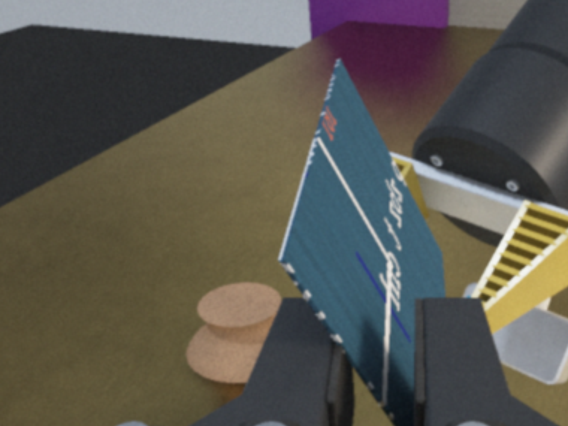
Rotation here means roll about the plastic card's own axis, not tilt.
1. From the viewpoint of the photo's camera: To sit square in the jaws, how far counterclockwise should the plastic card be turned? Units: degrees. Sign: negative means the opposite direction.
-26
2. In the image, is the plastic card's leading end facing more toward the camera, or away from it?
away
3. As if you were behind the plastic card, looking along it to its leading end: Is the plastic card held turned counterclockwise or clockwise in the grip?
counterclockwise
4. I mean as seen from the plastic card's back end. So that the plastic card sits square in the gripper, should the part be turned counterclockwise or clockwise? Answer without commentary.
clockwise
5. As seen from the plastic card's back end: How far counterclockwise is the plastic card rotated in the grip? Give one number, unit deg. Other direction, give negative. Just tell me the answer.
26
